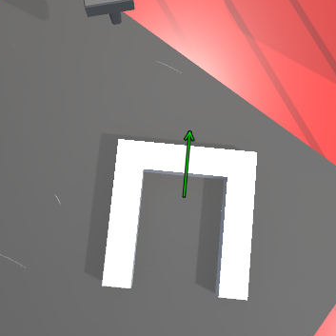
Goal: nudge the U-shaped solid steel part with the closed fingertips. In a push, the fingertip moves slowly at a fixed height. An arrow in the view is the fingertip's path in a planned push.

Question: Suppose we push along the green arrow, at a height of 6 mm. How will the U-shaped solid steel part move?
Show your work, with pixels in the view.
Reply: The push goes from (184, 196) to (189, 131).
In the view, it goes mostly up.
The center of mass is at (181, 204).
The push's line passes through the center of mass.
Pushing up, through the center of mass, slides it with almost no turn.
Answer: It slides along with almost no turn.
